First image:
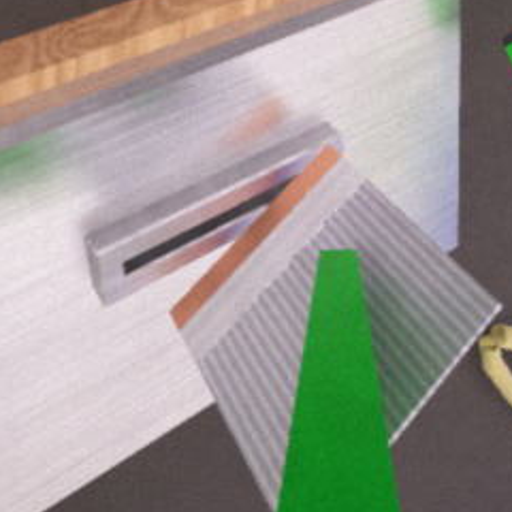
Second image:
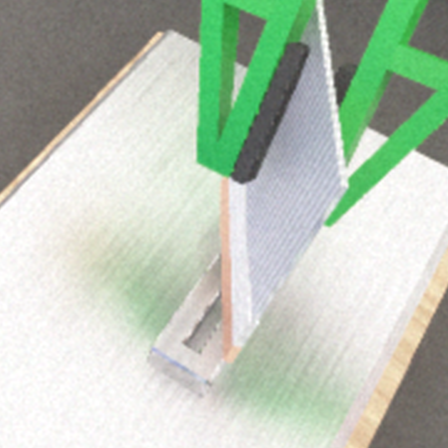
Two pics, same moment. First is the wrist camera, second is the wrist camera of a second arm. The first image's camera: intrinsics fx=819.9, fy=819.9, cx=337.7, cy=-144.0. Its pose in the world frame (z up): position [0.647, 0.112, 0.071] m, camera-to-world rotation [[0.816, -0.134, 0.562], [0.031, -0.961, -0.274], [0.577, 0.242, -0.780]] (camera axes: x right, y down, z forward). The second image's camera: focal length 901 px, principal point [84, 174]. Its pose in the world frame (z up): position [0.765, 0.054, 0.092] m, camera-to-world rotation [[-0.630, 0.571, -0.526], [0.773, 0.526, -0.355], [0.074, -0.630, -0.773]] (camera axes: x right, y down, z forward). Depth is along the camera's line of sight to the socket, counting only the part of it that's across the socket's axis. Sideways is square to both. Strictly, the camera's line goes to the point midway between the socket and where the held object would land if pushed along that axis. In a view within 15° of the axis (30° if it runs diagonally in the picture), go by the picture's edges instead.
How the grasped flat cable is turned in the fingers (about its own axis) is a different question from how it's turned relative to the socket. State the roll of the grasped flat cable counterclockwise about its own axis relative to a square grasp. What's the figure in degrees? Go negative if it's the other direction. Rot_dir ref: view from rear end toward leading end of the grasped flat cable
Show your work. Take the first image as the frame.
Across its leading end, its midline runs from [171, 313] to [330, 145]
Square in the fingers, that would run from [149, 272] to [345, 185]
So it's rolled about 30° counterclockwise
So: 30
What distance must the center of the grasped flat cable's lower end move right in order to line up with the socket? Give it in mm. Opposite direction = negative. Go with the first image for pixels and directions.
-1.2
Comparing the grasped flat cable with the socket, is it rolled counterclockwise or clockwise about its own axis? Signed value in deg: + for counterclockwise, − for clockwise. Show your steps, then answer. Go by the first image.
Across its leading end, its midline runs from [171, 313] to [330, 145]
Matched to the socket, that would run from [150, 273] to [345, 184]
So it's rolled about 29° counterclockwise
So: 29
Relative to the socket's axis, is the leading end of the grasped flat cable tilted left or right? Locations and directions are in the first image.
Right
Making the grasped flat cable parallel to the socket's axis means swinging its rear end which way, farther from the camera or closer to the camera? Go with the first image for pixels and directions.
Farther
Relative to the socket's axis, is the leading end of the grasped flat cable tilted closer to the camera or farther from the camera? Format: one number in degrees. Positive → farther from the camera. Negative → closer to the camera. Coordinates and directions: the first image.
7
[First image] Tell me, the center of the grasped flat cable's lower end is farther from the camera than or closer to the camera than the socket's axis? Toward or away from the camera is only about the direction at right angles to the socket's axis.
Farther
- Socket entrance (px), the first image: [233, 215]
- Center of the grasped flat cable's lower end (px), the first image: [253, 226]
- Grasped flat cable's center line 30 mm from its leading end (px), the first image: [370, 380]
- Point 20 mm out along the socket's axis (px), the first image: [314, 314]
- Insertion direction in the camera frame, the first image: [-0.58, -0.24, 0.78]
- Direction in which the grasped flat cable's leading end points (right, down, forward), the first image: [-0.50, -0.17, 0.85]
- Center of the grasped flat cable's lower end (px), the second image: [225, 266]
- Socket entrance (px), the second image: [245, 268]
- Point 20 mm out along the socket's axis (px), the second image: [280, 179]
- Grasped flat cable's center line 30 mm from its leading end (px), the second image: [308, 121]
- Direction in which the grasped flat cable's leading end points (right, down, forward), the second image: [-0.20, 0.63, 0.75]
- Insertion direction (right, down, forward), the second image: [-0.07, 0.63, 0.77]
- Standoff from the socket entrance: 1.2 mm
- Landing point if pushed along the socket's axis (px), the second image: [223, 271]
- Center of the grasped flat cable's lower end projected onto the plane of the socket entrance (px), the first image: [249, 221]
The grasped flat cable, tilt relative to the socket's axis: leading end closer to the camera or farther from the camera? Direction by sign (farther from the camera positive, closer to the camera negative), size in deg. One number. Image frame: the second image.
-3
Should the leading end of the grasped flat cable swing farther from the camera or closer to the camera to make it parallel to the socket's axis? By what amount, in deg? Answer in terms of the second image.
Farther, 3°
